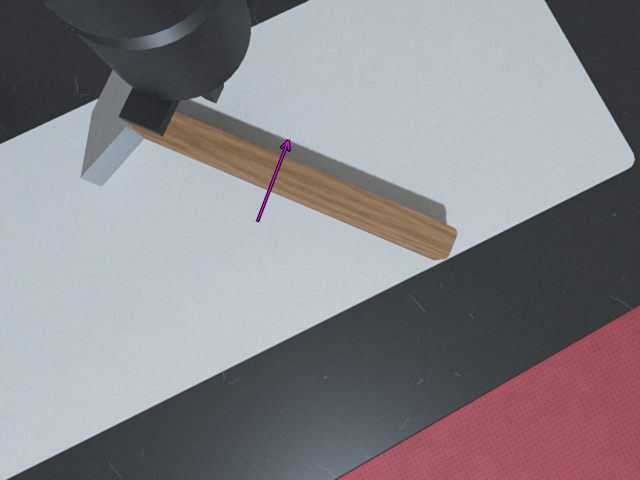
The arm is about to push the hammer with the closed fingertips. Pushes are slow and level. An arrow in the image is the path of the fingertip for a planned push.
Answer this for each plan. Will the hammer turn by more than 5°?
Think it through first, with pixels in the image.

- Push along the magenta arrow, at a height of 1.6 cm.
Center of mass: (150, 116)
Path: (257, 220) to (288, 141)
Looking along the push, its line passes 9.4 cm right of the center of mass.
Pushing on the right turns it counterclockwise.
Answer: Yes
